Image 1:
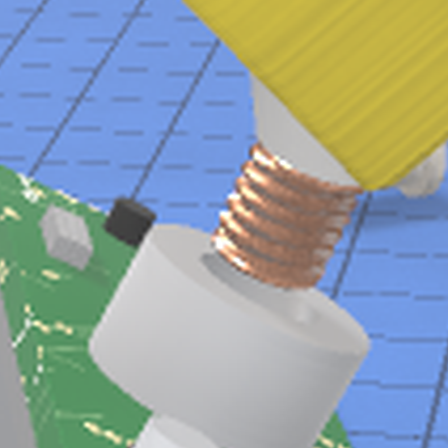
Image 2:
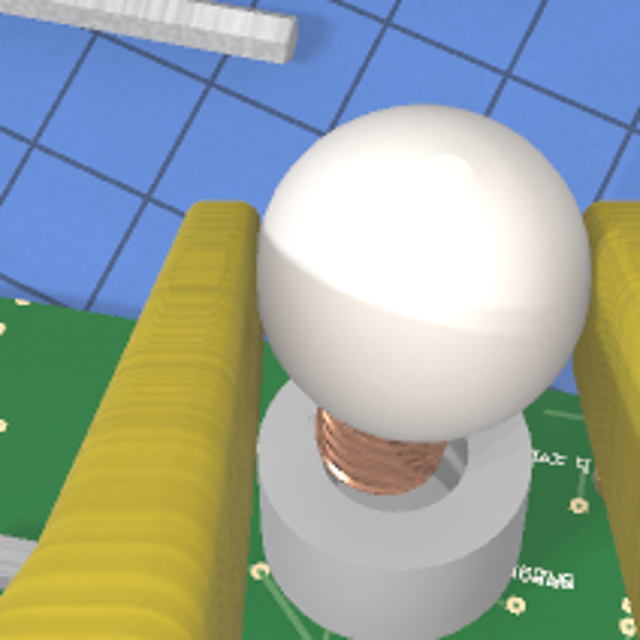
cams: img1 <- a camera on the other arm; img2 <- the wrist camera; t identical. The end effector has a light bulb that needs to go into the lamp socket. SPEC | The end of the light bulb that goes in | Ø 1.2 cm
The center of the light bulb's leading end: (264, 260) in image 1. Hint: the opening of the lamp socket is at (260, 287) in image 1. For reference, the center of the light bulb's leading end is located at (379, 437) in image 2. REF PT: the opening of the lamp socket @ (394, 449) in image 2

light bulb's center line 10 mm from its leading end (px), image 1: (305, 172)
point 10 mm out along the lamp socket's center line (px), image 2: (397, 381)
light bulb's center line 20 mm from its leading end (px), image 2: (409, 320)
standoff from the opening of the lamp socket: 2.3 mm
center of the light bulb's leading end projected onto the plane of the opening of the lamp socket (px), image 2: (379, 452)
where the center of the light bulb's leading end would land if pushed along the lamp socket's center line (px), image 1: (253, 280)
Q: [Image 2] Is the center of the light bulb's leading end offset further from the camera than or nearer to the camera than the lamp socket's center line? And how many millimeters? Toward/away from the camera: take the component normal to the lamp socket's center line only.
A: 0.4 mm nearer
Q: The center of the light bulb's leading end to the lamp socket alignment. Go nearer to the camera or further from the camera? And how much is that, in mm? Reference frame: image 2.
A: 0.4 mm further
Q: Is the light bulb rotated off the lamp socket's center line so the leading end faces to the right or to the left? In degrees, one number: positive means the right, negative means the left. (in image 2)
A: -6
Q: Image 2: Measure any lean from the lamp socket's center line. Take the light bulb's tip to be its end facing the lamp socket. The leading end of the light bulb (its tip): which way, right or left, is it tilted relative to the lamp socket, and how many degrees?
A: Left, 6°
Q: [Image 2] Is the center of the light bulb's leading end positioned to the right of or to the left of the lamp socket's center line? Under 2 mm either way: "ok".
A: ok
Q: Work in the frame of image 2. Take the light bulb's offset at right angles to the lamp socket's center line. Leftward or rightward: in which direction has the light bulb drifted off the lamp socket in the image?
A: Leftward
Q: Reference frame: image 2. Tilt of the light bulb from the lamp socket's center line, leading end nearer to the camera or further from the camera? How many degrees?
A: 8° further
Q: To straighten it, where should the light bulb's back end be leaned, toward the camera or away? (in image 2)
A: It should be leaned away from the camera.
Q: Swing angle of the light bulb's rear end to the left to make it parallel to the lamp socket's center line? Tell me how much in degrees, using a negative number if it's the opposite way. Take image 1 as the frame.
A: -4
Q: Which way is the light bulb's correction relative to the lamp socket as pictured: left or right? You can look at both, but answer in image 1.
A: Right
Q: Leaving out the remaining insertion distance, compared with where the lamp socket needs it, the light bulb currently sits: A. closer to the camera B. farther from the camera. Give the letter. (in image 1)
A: B
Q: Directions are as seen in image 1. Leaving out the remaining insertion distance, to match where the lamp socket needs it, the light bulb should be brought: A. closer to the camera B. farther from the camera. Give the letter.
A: A
